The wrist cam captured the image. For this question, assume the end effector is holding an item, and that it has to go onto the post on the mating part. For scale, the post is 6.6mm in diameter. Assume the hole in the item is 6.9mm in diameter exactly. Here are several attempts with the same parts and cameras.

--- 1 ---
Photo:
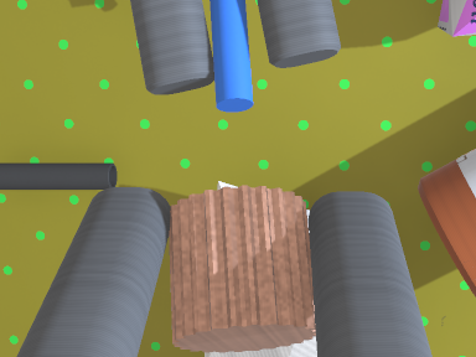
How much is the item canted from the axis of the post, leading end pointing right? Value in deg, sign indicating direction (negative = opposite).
0

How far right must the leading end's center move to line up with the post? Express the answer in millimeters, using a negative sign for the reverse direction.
0.8

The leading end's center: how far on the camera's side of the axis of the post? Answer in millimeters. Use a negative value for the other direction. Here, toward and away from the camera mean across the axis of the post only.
11.6

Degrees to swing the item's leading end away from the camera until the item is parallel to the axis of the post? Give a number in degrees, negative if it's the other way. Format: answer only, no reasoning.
-4

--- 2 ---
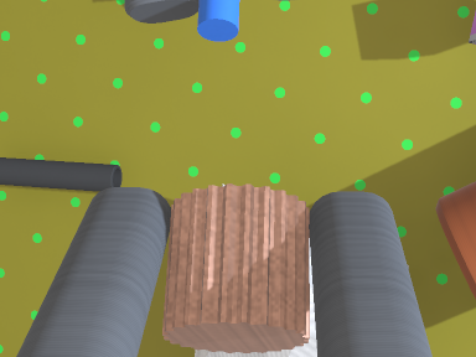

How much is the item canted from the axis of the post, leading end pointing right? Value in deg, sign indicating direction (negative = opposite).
0

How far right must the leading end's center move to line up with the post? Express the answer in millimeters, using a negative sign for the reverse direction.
-4.9

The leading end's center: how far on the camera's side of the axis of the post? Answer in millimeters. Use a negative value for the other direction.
-7.7

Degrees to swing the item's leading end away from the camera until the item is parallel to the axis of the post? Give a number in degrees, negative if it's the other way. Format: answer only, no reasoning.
0

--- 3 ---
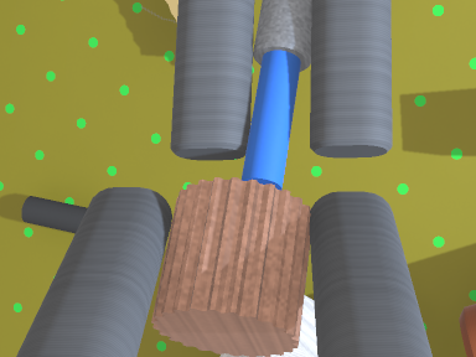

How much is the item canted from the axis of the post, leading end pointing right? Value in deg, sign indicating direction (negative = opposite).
0

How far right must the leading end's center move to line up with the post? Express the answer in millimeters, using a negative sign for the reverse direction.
1.9

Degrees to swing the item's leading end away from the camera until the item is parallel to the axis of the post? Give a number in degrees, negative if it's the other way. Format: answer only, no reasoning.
-5

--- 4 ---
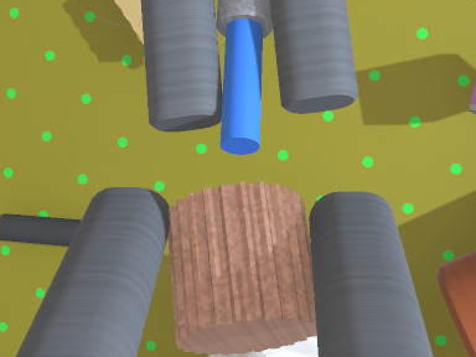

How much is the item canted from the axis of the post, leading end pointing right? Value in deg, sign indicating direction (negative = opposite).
-8

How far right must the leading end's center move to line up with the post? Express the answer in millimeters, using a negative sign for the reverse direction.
0.3

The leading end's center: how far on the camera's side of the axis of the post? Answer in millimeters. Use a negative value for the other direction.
3.4

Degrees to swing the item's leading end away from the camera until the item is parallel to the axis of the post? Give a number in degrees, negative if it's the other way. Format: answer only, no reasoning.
-1

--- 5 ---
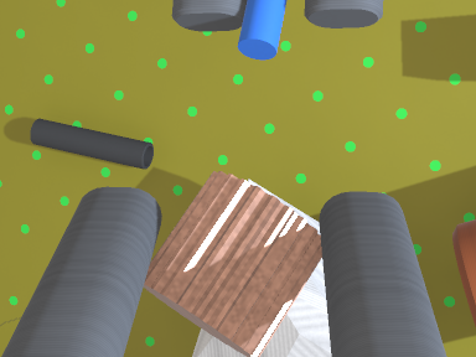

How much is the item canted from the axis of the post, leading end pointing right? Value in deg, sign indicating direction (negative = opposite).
22

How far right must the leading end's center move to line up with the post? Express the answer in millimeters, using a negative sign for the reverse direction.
-6.8

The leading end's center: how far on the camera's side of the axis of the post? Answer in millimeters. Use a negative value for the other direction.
-1.7

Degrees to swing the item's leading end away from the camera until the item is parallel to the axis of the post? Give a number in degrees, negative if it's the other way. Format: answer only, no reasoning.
7

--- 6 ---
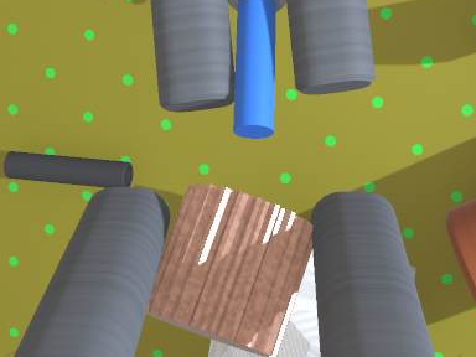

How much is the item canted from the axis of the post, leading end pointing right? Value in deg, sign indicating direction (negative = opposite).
18

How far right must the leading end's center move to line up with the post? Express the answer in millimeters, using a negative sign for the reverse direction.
-0.2

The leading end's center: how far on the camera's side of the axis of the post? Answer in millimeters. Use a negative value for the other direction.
1.5

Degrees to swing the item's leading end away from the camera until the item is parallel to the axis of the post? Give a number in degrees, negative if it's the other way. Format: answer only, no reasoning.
2

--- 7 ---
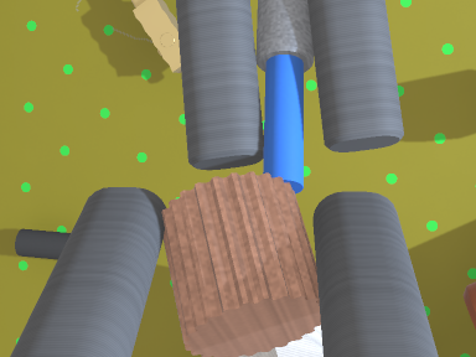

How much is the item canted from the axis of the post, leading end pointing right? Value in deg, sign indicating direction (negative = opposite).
-15

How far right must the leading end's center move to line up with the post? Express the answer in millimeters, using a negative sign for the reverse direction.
8.7

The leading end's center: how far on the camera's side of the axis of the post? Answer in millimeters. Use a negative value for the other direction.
3.1

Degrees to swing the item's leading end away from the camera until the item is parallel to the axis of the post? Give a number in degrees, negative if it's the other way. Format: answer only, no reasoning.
-8

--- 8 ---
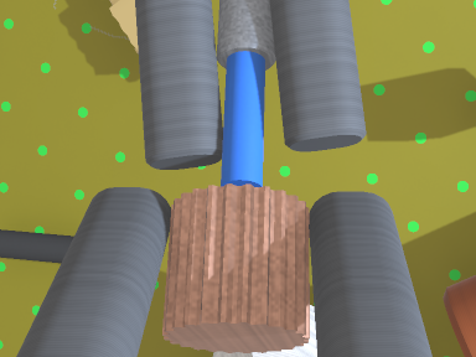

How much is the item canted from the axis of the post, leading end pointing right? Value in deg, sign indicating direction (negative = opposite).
0

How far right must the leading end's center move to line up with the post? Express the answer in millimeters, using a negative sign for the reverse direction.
0.0

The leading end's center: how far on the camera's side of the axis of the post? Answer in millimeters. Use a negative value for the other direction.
0.0

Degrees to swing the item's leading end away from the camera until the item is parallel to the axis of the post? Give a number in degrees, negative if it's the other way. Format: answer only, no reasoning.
0
